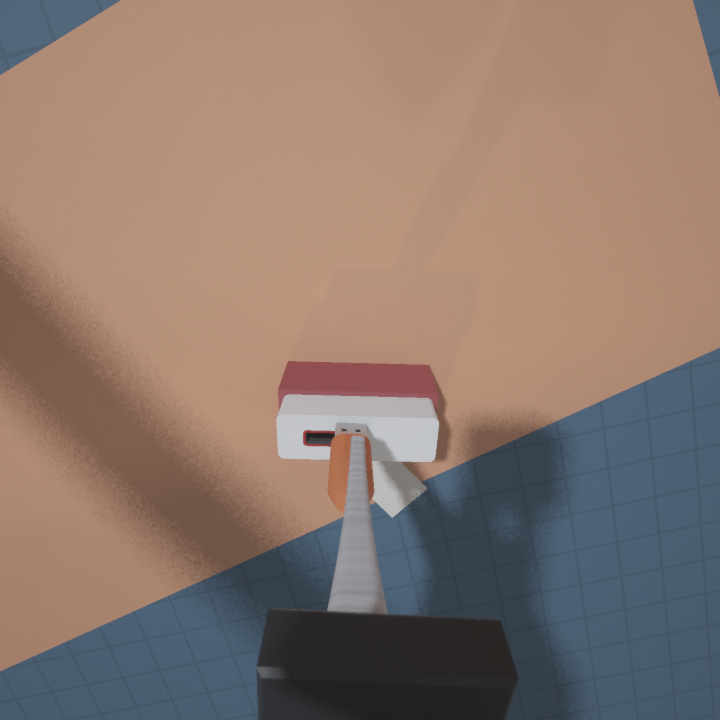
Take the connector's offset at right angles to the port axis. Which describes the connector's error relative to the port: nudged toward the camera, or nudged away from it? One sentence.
It's nudged toward the camera.
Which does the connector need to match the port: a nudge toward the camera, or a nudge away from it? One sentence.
It needs a nudge away from the camera.
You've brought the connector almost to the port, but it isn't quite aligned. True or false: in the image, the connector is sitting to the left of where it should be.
False
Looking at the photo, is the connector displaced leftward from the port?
No
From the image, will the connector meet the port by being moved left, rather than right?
Yes
